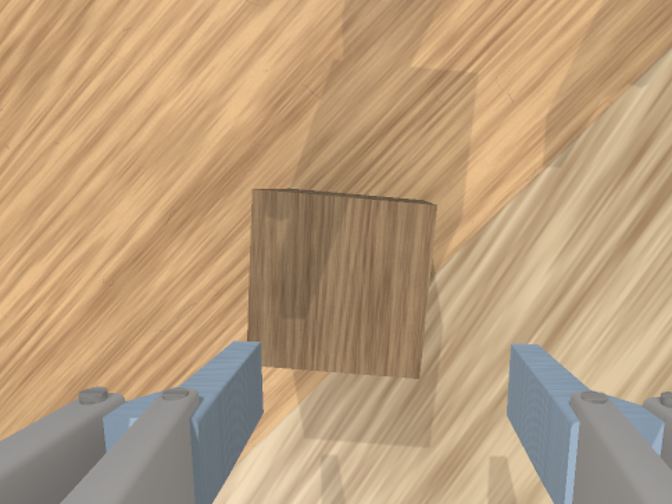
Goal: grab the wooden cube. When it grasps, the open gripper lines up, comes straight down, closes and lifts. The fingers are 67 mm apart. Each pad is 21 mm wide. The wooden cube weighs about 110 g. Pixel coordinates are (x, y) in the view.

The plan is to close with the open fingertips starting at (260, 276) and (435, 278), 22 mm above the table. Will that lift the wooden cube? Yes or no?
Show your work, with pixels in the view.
Way in: clear.
The fingers overlap it by 34 mm from their tips.
Width at the pads: 57 mm
Once gripped, the pads press on it head-on.
Weight: about 110 g
Center of mass: (346, 271), 3 mm horizontally from the middle of where it's gripped
The pads can hold that.
Answer: Yes
